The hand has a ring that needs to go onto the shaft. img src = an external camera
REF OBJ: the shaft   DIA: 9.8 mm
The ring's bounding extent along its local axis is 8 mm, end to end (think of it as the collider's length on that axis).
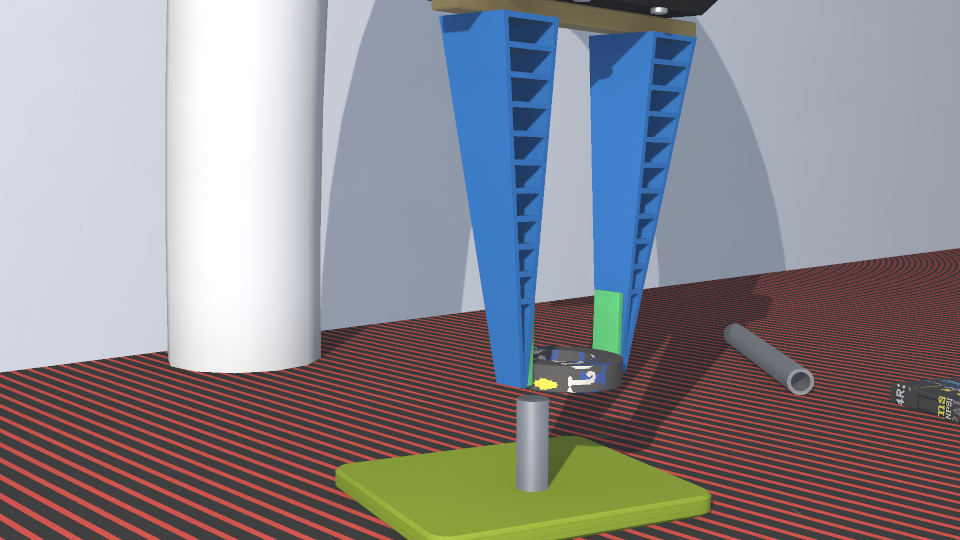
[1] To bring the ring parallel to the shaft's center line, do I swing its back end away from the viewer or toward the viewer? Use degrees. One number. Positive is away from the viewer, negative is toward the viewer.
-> -1

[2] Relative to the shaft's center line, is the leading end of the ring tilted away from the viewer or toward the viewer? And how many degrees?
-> Toward, 1°

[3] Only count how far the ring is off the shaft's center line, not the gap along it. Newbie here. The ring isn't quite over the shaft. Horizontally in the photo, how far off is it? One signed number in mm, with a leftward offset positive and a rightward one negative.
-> -8.4 mm

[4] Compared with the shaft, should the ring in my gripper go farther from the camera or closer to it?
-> It should go closer to the camera.

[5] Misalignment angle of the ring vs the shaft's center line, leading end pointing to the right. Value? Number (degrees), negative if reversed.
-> -1
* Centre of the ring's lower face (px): (560, 381)
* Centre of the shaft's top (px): (532, 398)
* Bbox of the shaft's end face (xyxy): [516, 394, 548, 401]
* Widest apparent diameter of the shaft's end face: 32 px
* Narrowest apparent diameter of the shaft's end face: 7 px
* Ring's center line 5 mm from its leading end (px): (561, 365)
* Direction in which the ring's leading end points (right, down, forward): [-0.03, 1.00, 0.09]
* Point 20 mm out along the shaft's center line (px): (533, 333)
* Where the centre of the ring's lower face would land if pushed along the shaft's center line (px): (560, 395)
